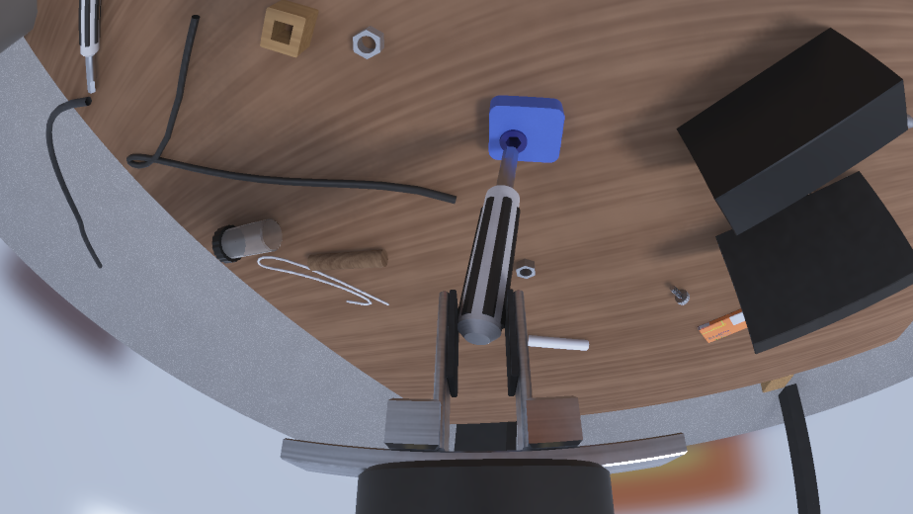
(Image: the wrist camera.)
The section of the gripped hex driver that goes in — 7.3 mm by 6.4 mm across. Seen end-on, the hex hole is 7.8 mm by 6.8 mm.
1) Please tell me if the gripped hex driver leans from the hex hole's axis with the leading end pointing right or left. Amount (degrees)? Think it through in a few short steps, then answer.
Leading end at (510, 151)
50 mm back along its center line: (497, 227)
If it were straight, that would be at (509, 227)
The difference has a component of 11.6 px left
At about 2.67 px/mm, that's 11.6 / 2.67 = 4.3 mm
Its back end leans asin(4.3 / 50) = 5° that way, so its leading end points right
=> Right, 5 degrees

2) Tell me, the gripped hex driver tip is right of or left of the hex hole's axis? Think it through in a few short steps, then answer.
Leading end at (510, 151), hex hole at (513, 142)
Gap along the axis ≈ 7.4 mm
Pushed straight in, it lands at (511, 143)
Its miss has a component of 2.2 px left
Scale that way ≈ 2.07 px/mm
Offset = 2.2 / 2.07 = 1.1 mm
=> Left

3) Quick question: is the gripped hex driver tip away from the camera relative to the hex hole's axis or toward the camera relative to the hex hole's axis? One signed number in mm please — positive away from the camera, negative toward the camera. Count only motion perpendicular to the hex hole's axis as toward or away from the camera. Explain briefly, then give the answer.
Leading end at (510, 151), hex hole at (513, 142)
Gap along the axis ≈ 7.4 mm
Pushed straight in, it lands at (511, 143)
Its miss has a component of 0.6 px away from the camera
Scale that way ≈ 1.71 px/mm
Offset = 0.6 / 1.71 = 0.4 mm
=> 0.4
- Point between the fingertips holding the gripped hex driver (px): (481, 303)
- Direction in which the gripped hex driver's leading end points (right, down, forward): [0.15, -0.78, 0.61]
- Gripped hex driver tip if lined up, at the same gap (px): (513, 151)
